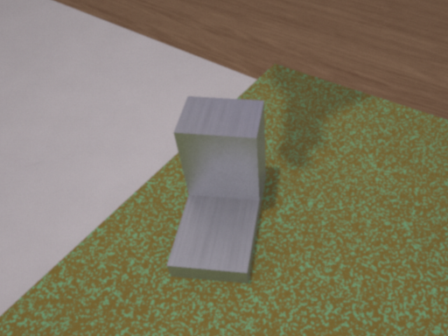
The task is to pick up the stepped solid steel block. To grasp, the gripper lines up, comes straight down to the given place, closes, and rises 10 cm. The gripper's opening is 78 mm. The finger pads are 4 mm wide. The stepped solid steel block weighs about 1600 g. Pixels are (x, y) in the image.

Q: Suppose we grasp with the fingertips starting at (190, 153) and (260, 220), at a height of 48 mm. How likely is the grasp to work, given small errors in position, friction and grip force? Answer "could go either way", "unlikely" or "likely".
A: unlikely
